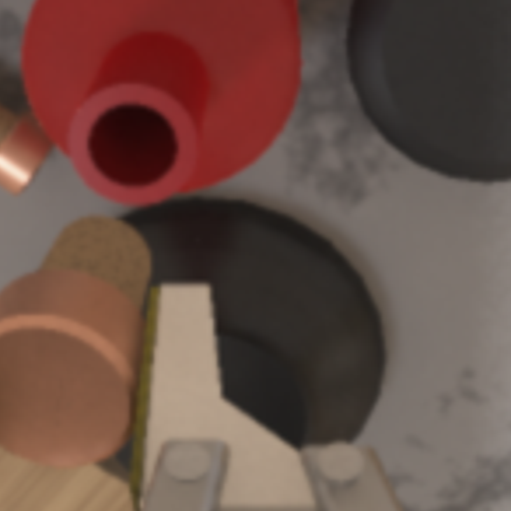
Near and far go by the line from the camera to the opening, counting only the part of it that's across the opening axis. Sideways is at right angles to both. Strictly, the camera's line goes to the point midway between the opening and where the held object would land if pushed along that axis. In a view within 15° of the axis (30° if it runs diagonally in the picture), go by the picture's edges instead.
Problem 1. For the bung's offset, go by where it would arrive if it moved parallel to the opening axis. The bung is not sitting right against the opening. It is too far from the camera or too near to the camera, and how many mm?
Too far from the camera, by 1.7 mm.
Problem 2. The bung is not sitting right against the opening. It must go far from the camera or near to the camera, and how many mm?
Near to the camera, by 1.7 mm.
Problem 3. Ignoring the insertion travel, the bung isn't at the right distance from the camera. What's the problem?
It's too far from the camera.
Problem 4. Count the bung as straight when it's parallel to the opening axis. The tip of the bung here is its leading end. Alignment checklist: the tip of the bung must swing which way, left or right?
left
